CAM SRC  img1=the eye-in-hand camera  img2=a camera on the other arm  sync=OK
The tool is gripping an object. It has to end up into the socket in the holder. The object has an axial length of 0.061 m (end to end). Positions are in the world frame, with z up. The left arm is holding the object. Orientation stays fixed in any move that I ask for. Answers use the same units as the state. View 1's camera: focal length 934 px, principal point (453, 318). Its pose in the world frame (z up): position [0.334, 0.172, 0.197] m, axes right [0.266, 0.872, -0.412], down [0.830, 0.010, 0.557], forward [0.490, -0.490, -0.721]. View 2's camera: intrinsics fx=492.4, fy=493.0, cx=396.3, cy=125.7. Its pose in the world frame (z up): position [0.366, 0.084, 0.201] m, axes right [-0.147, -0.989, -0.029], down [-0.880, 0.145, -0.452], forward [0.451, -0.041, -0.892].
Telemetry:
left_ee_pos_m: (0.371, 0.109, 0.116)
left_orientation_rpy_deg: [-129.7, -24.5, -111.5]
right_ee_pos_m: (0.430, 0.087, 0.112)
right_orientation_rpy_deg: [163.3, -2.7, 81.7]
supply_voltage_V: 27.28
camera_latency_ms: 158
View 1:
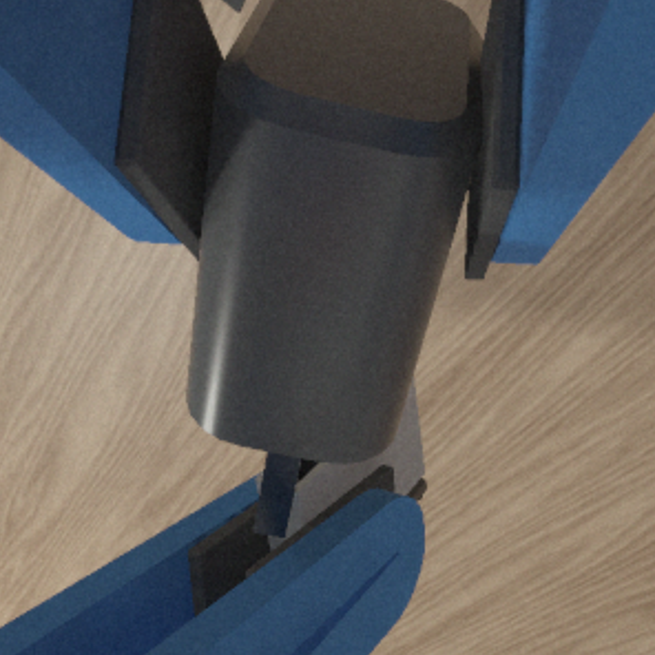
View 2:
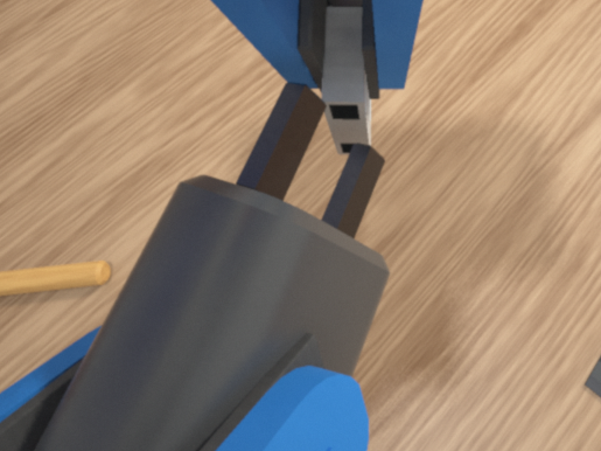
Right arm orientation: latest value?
[163.3, -2.7, 81.7]

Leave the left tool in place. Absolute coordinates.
(0.371, 0.109, 0.116)
